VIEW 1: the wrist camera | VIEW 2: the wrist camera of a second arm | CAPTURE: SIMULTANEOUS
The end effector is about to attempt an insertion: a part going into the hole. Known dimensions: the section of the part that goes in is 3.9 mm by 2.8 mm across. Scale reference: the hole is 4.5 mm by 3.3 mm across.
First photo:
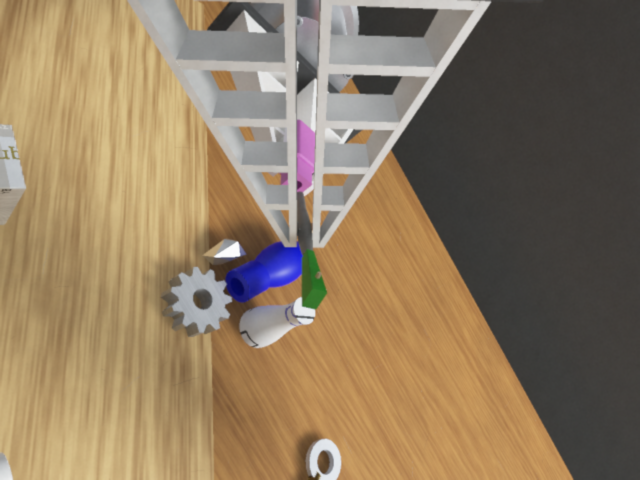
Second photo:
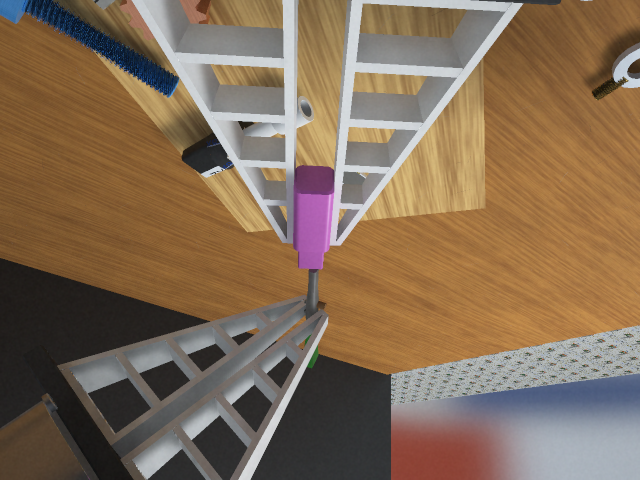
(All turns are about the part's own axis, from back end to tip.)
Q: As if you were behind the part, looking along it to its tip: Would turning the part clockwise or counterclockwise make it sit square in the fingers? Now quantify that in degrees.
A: 23° counterclockwise
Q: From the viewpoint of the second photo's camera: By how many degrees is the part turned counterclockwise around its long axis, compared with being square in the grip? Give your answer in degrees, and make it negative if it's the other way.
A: 23
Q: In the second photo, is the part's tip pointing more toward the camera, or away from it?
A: toward
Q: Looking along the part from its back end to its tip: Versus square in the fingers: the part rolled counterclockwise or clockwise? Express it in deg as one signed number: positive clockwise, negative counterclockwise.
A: 23
